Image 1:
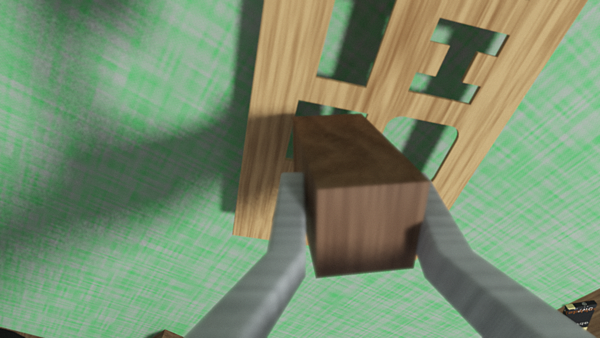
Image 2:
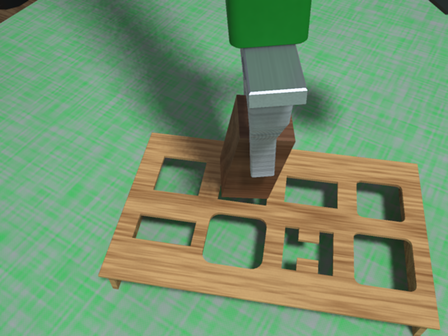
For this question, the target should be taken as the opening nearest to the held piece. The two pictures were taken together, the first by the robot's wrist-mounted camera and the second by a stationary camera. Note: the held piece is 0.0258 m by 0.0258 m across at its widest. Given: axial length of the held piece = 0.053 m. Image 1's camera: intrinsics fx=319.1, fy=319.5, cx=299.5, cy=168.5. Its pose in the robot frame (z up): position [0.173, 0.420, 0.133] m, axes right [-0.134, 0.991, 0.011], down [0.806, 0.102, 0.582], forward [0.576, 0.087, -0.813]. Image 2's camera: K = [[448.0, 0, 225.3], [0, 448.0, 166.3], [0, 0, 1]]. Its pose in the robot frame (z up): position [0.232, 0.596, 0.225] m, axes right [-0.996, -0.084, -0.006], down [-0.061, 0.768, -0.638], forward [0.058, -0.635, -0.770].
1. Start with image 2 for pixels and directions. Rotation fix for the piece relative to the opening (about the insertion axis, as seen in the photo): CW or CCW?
CW
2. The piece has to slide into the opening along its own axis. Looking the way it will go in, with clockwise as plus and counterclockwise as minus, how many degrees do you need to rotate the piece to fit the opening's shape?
+12.3°
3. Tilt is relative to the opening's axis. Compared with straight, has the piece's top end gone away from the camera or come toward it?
Toward
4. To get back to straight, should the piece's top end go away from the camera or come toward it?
Away
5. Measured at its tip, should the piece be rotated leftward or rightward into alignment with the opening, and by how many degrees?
Rightward, 9.8°
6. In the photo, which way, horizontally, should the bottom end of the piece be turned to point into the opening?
Right
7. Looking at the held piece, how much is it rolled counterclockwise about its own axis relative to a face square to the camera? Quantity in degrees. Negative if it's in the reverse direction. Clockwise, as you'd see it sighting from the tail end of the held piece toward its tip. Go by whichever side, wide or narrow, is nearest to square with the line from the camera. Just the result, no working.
20.4
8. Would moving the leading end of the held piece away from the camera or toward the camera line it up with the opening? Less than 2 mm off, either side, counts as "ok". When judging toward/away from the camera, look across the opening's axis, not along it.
ok
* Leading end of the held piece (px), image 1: [326, 147]
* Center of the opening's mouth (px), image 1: [324, 137]
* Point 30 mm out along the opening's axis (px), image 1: [331, 184]
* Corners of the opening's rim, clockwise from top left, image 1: [298, 99], [368, 113], [347, 170], [284, 159]
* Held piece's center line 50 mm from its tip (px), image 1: [365, 224]
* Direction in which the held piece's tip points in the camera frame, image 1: [-0.12, -0.44, 0.89]
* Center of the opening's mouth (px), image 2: [245, 183]
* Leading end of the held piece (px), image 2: [243, 177]
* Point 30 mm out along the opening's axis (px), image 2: [246, 147]
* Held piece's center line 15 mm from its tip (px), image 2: [248, 163]
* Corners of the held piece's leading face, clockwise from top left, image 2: [219, 157], [263, 160], [267, 199], [221, 196]
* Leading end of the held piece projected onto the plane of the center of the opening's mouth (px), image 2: [243, 183]
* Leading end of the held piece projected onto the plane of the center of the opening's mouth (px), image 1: [325, 140]
